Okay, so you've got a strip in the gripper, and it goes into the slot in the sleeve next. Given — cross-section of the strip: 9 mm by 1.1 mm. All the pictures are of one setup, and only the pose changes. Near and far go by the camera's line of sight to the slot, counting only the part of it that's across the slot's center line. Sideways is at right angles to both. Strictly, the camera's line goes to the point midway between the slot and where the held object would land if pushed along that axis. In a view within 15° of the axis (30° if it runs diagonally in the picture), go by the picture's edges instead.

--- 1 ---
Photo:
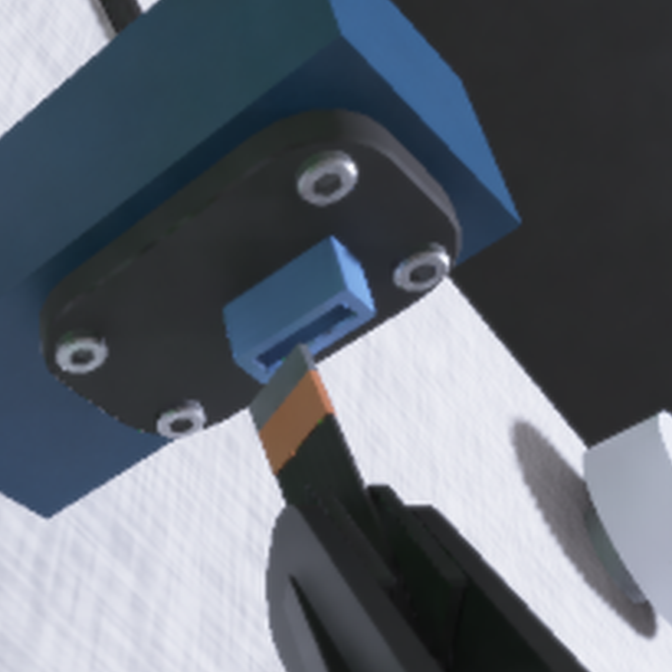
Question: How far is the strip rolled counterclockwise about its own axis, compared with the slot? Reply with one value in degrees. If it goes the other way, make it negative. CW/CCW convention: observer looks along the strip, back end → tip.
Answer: 20

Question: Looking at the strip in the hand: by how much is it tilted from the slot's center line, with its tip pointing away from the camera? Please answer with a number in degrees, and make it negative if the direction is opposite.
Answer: 5

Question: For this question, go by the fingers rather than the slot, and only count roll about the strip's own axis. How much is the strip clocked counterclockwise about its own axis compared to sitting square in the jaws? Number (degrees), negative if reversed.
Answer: -22

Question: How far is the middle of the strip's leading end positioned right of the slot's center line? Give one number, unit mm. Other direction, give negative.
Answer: -3.5

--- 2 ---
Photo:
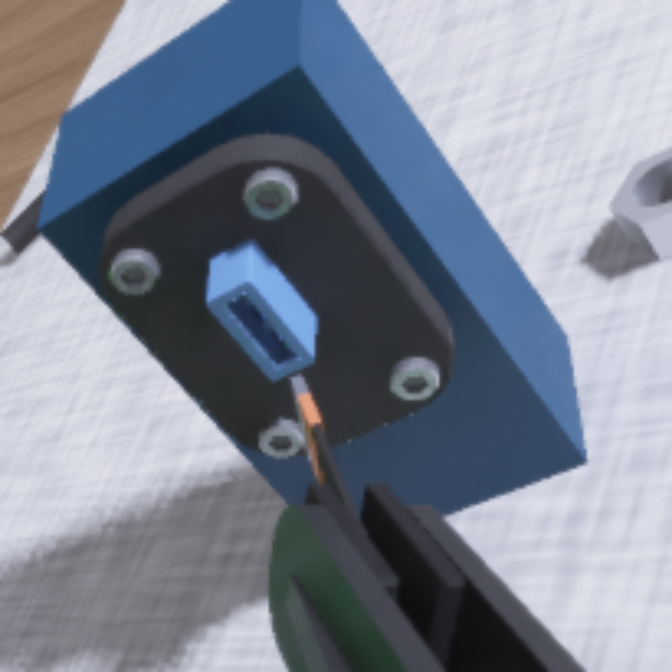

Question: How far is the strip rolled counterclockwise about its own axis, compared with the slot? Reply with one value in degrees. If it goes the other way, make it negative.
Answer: -22

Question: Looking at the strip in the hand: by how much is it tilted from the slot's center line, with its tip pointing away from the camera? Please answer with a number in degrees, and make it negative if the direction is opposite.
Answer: 14

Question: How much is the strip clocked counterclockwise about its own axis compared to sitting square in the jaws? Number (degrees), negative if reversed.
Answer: 20

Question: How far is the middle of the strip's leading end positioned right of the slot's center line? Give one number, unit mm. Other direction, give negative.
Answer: 4.6

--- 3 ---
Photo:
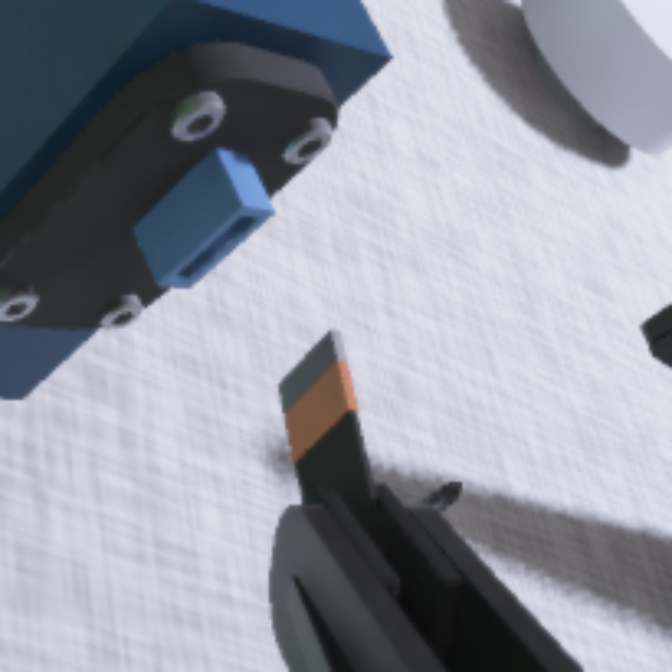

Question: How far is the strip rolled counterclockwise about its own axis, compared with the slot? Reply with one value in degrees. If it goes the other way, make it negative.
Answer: 11

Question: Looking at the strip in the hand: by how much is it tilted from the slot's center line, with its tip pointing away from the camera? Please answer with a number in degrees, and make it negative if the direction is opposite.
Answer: 19

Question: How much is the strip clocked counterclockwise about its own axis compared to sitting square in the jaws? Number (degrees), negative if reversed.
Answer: -20

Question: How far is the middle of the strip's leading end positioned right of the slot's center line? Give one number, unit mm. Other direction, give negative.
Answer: 3.6

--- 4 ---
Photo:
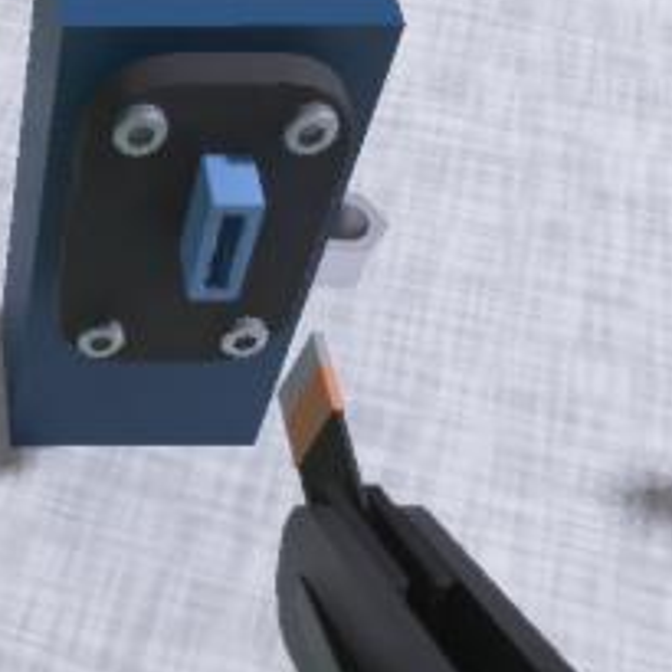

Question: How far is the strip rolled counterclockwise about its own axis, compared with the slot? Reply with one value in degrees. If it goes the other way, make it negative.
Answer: -9

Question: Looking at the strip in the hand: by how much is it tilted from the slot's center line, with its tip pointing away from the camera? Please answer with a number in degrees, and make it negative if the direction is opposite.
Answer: 1

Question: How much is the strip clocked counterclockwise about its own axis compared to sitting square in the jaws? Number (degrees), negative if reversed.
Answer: -9

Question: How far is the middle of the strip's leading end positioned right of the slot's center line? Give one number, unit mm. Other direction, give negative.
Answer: 4.9

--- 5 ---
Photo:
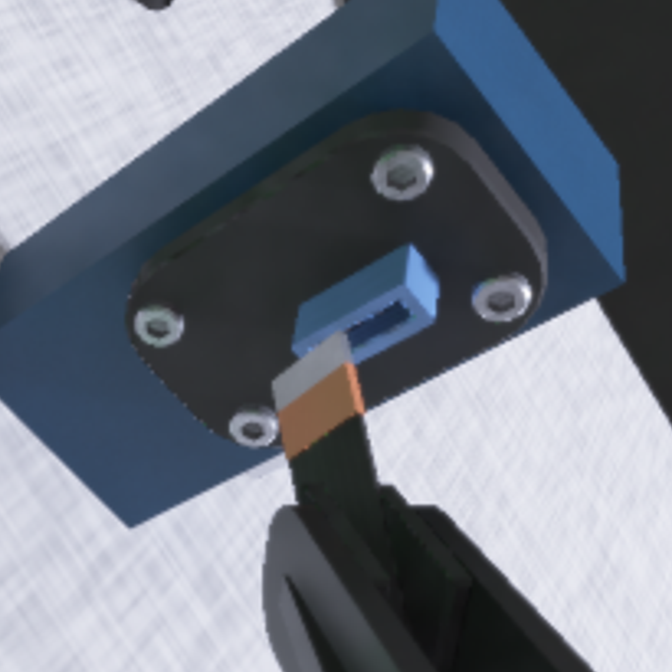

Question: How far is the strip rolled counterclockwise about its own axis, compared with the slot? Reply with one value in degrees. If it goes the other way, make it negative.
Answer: 9

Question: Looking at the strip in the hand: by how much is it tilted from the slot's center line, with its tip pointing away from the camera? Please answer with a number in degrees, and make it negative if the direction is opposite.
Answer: -13

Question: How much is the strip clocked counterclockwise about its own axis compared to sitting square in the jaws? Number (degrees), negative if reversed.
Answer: -31

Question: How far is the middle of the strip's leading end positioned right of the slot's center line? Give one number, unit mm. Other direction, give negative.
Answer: -4.6

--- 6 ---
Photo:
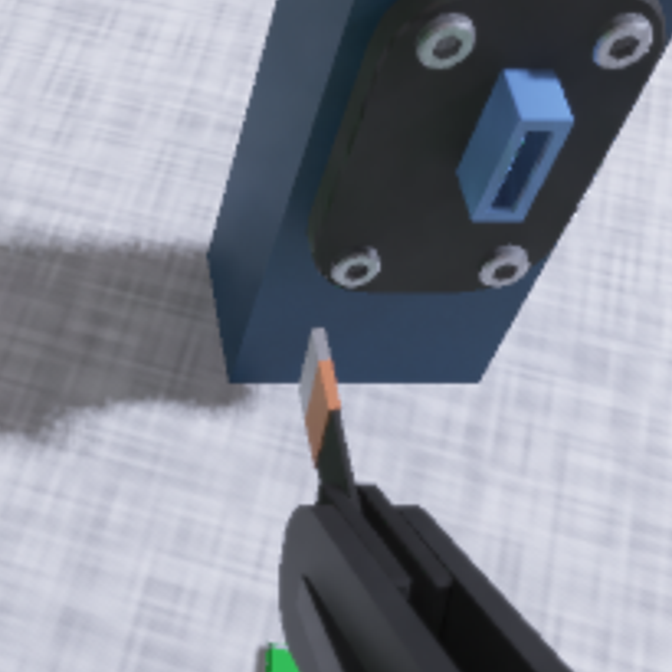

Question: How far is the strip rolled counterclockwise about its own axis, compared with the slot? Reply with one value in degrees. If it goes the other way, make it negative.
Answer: 6

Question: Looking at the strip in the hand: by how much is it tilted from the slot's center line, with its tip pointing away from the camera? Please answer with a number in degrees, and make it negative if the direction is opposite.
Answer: 1

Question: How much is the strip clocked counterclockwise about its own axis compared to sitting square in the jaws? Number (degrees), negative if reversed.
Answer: 6

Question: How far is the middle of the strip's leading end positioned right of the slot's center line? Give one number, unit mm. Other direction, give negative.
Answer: -23.3

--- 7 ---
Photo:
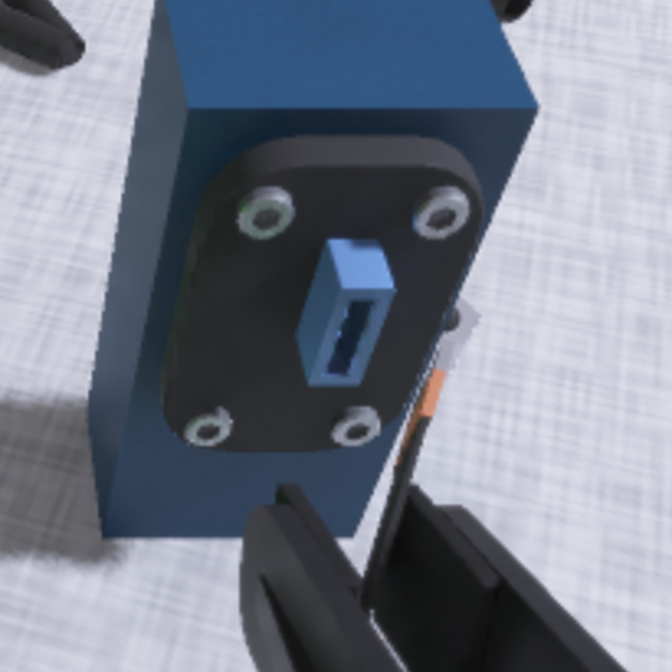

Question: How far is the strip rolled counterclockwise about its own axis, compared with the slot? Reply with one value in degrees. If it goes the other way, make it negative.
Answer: 0

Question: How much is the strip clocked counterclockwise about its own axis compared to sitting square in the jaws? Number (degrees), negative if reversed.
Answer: 1

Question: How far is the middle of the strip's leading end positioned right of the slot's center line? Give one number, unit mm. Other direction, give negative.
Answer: 6.6

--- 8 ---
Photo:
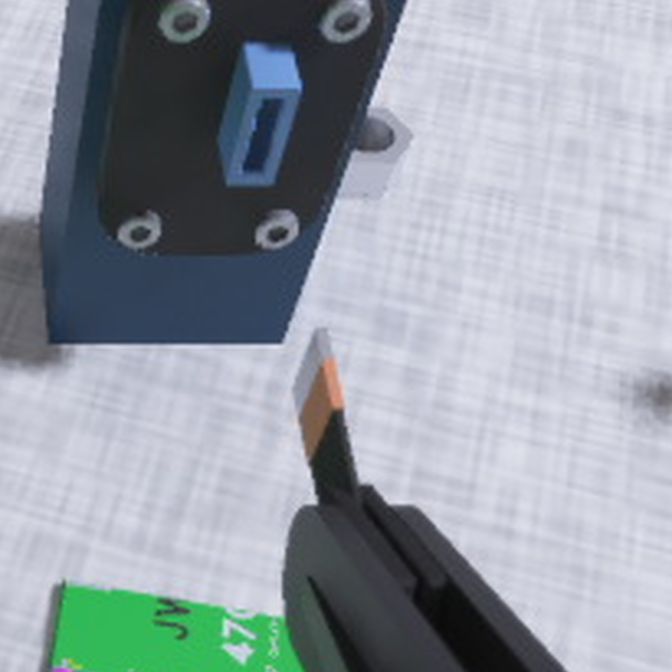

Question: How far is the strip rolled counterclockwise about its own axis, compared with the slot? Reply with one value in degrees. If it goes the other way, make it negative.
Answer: 0

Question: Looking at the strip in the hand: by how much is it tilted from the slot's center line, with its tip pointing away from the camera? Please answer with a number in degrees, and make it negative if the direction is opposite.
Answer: 0

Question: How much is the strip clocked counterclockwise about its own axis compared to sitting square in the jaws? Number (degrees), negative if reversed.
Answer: 0

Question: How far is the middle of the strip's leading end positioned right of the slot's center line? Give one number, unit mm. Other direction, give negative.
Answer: 0.0
